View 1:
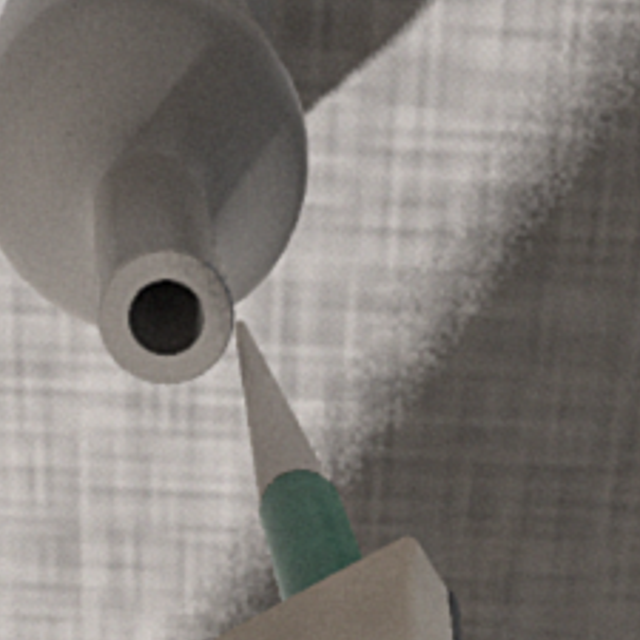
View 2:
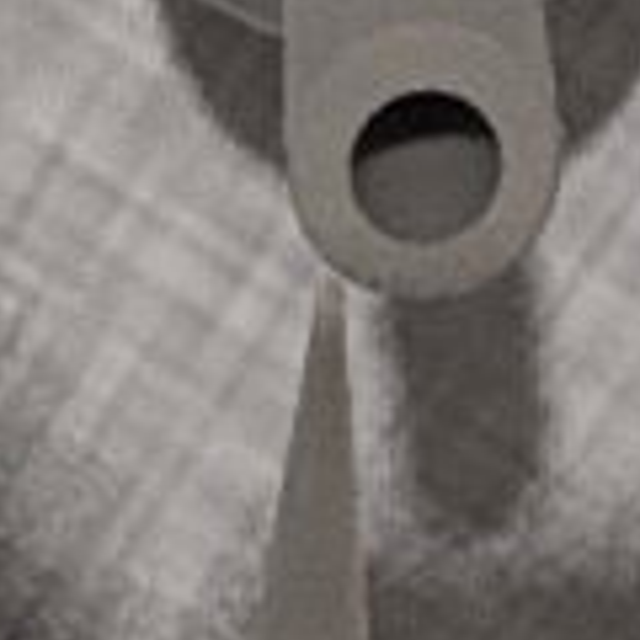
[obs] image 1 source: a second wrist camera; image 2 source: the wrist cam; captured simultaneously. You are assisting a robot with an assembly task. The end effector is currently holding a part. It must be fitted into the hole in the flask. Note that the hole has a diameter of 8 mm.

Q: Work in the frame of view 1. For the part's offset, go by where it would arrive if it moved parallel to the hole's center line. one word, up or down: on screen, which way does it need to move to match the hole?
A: up
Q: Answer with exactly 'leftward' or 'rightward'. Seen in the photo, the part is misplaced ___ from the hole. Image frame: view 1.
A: rightward
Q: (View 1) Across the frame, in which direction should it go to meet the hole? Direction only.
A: left
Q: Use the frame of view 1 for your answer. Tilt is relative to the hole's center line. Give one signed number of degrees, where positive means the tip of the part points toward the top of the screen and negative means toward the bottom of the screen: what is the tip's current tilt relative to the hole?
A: 1.8
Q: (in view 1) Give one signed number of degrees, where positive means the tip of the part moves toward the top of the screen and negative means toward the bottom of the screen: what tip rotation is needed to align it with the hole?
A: -1.8
